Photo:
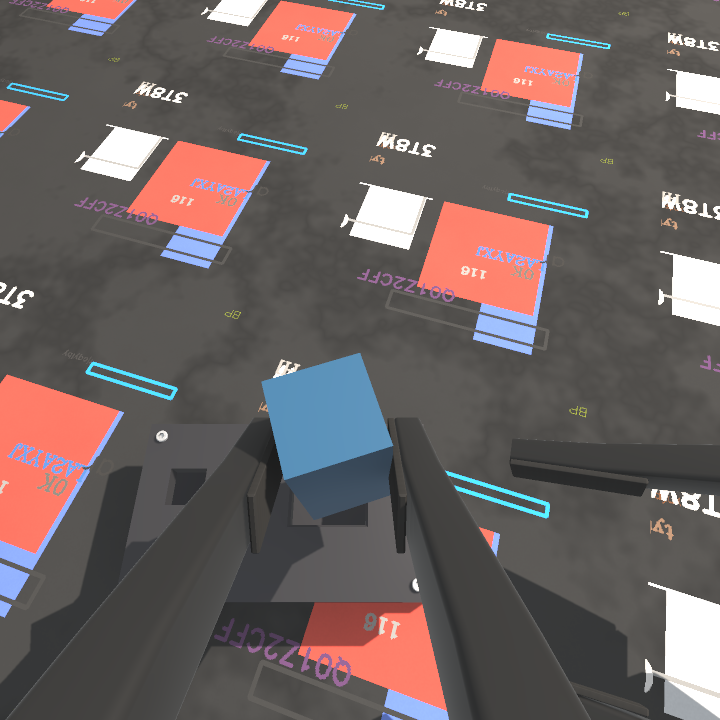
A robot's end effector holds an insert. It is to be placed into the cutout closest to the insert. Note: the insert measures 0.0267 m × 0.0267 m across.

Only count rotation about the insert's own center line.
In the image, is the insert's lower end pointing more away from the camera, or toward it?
away
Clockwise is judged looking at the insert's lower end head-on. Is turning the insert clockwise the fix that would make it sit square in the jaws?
no
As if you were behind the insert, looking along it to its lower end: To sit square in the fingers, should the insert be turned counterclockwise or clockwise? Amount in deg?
17° clockwise
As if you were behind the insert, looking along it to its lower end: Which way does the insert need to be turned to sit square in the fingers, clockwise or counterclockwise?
clockwise
